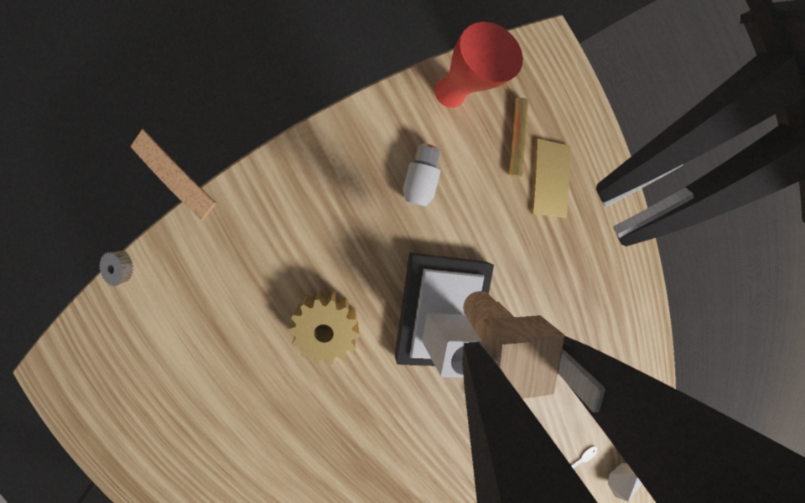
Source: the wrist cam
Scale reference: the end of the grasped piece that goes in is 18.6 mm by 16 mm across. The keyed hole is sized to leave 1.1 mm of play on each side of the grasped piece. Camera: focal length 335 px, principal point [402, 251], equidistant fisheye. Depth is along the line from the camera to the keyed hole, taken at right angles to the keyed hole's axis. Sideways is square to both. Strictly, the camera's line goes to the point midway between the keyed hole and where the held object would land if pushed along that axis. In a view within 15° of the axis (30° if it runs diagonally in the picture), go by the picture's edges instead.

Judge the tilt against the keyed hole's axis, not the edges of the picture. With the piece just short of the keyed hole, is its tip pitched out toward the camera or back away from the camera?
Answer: Back away from the camera

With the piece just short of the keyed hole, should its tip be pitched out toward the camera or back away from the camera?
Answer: Out toward the camera

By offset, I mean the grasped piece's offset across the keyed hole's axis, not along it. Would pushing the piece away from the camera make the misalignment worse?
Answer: No

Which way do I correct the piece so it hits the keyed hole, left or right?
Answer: left

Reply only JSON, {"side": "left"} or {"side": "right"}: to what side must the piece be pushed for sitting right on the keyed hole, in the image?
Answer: {"side": "left"}

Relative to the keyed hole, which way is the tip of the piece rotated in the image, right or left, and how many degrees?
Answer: Right, 6 degrees

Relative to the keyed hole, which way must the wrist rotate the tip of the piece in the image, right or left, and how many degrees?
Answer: Left, 6 degrees

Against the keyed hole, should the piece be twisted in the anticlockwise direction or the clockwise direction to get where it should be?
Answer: clockwise

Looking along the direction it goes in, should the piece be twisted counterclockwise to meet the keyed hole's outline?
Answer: No.

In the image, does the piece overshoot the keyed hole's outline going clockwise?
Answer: No.
